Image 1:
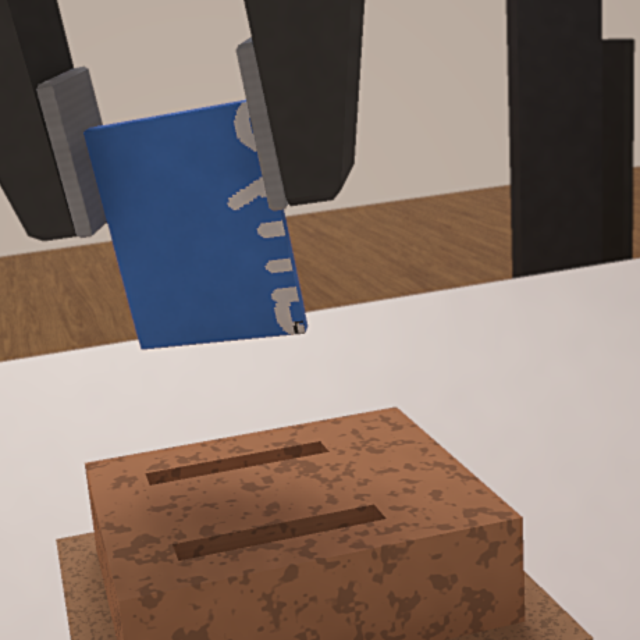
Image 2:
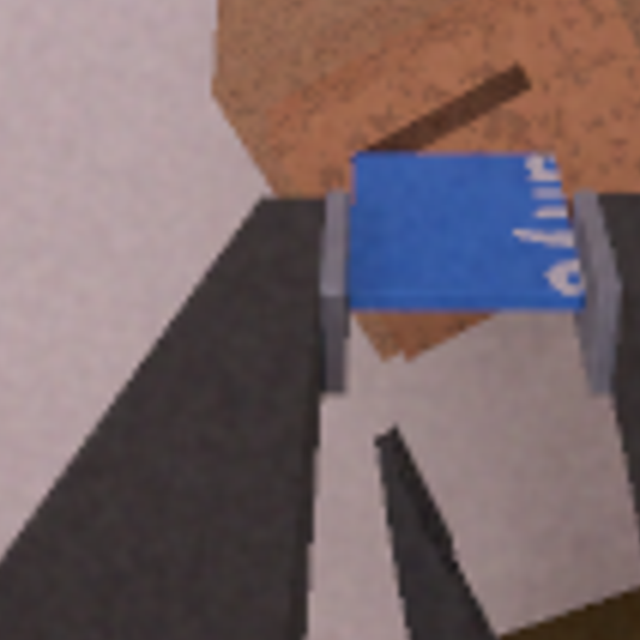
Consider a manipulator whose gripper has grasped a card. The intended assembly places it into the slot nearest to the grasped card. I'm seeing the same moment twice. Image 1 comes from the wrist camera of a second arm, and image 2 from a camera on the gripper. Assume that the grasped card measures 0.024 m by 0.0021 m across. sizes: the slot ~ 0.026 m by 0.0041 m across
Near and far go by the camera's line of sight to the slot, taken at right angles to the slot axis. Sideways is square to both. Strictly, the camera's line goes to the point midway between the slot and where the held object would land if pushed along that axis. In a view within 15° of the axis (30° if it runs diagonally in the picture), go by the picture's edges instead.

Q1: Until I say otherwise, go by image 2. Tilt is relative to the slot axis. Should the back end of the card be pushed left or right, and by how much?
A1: Right, 7.5°
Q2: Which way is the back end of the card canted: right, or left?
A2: It's canted left.
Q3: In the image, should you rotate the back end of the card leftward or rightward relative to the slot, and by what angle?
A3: Rightward, 7.5°
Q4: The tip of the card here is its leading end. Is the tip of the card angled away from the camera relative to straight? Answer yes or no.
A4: no
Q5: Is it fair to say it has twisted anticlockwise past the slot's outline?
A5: No
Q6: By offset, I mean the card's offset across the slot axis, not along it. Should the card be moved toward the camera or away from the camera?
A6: away from the camera
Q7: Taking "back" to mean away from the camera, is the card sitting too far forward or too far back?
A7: too far forward
